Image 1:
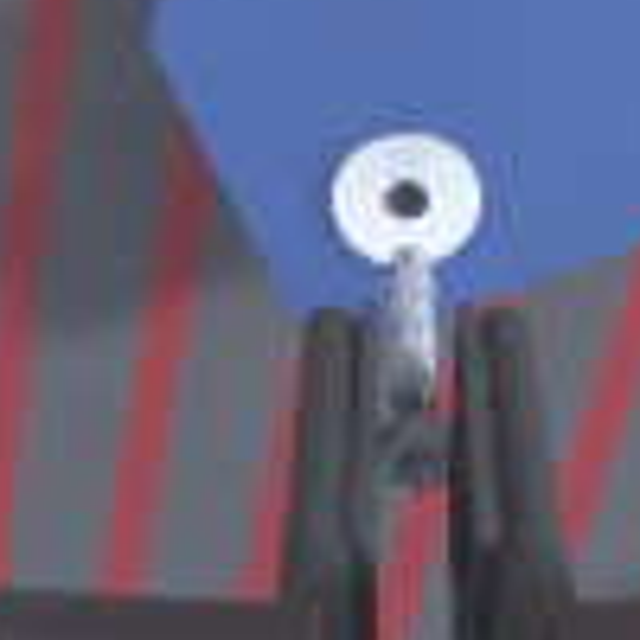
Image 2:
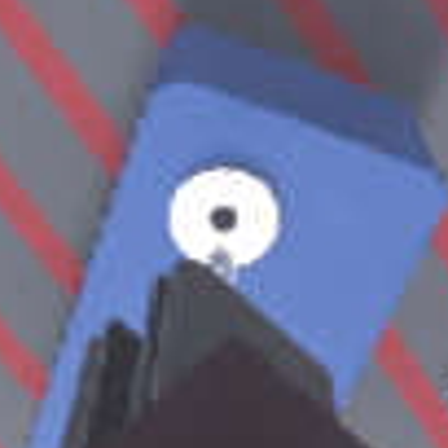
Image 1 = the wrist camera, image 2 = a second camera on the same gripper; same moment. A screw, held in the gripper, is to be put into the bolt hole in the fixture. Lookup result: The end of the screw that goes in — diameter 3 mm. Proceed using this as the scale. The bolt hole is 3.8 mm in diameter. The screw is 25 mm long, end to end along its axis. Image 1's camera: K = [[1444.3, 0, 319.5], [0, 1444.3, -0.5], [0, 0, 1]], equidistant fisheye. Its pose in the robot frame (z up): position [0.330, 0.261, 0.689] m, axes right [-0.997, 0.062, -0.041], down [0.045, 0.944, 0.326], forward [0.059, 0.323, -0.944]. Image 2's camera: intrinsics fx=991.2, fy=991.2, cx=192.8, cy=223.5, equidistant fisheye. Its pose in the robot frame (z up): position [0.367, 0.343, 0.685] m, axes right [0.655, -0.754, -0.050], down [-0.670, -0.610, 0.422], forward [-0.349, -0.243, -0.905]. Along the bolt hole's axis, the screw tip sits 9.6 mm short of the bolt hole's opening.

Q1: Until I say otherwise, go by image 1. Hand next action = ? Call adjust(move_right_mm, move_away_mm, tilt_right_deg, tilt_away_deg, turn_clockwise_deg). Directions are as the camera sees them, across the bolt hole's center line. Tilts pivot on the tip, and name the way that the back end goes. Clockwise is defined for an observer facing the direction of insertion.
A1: adjust(-0.1, -0.1, 0, 0, 0)
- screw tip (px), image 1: [410, 258]
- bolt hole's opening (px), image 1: [406, 200]
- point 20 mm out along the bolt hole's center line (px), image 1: [410, 331]
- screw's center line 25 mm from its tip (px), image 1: [417, 460]
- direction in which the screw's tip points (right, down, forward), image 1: [0.04, -0.33, 0.94]
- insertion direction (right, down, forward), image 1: [0.04, -0.33, 0.94]
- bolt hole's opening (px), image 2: [223, 218]
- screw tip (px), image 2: [220, 258]
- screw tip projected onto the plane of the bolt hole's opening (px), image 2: [222, 219]
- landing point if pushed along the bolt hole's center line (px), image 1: [408, 201]

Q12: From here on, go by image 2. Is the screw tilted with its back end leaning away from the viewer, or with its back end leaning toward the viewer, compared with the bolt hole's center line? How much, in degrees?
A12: Can't tell exactly from this view: somewhere between 11 deg toward and 29 deg away. I'd look again from closer, or from another side.
